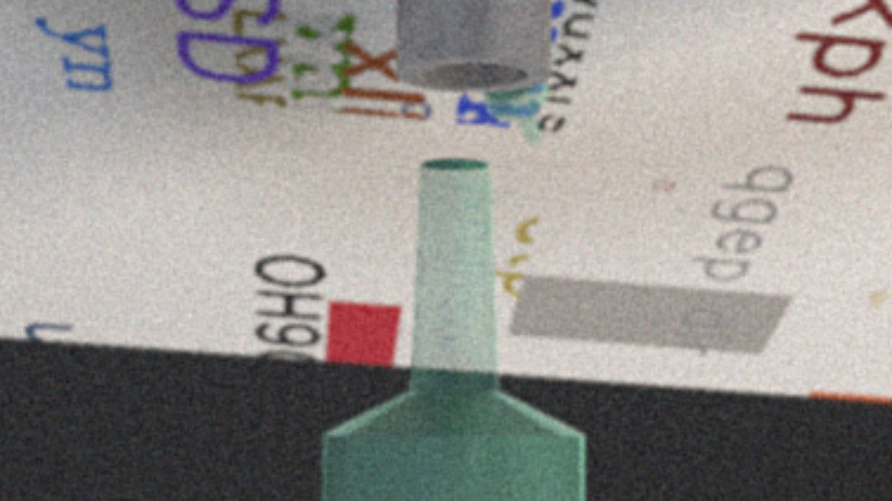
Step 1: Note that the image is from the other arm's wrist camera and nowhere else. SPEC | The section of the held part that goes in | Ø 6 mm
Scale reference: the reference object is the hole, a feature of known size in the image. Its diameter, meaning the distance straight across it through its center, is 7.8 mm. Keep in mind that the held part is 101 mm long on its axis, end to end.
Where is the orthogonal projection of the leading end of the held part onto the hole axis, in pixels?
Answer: (474, 173)

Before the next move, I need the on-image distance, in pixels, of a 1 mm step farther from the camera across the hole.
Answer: 3.1

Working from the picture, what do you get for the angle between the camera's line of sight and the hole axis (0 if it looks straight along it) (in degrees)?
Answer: 77

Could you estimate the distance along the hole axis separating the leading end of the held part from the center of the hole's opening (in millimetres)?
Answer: 7.1

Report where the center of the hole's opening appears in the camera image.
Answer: (474, 75)

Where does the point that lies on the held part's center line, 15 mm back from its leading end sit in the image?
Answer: (454, 382)

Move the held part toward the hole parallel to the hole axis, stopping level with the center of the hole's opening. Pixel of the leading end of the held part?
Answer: (455, 62)

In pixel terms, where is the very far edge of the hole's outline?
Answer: (473, 87)

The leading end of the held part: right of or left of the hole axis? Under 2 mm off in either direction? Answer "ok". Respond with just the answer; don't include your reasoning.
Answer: ok

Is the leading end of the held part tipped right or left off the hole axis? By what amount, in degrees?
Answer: 0°

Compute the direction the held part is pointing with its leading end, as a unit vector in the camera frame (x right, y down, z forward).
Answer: [0.00, -1.00, 0.07]

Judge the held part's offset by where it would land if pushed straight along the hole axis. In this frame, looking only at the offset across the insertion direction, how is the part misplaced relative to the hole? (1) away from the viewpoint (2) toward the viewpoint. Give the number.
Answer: 2

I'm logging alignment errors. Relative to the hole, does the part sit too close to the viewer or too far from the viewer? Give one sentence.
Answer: It sits too close to the viewer.
